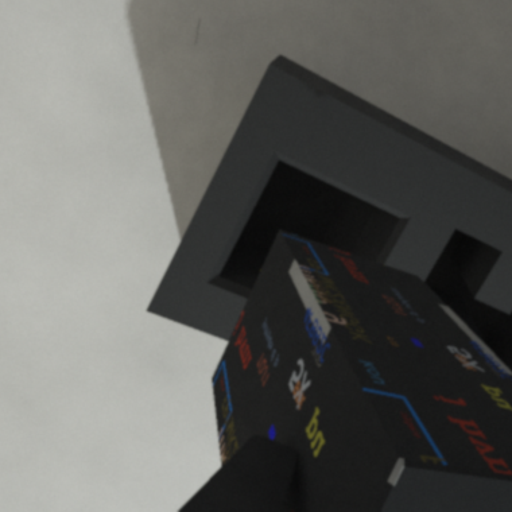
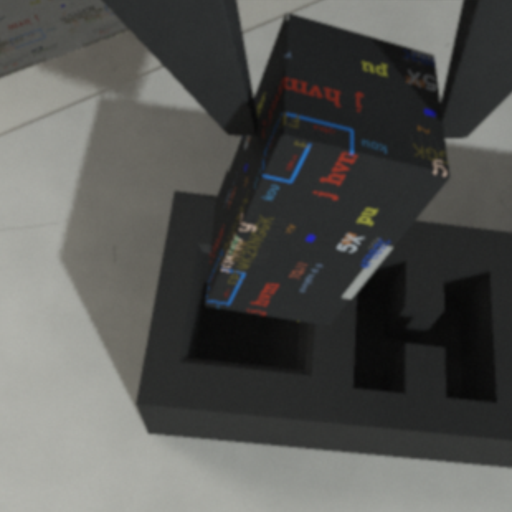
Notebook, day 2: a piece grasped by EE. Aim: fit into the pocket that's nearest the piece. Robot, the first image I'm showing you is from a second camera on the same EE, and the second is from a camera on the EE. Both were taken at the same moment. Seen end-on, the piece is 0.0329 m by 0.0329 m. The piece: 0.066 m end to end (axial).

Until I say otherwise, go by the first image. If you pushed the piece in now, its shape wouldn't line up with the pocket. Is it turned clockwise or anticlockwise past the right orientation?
It's turned anticlockwise past it.
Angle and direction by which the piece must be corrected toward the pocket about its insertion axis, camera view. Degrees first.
2° clockwise
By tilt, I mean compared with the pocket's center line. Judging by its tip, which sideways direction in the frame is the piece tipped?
Left
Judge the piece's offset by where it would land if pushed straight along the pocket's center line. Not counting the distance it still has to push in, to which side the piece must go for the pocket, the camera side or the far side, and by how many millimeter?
To the camera side, 2 mm.
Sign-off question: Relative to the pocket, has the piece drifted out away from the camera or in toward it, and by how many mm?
Out away from the camera, 2 mm
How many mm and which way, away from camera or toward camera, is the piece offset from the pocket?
2 mm away from the camera.
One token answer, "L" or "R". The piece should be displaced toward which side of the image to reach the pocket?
L
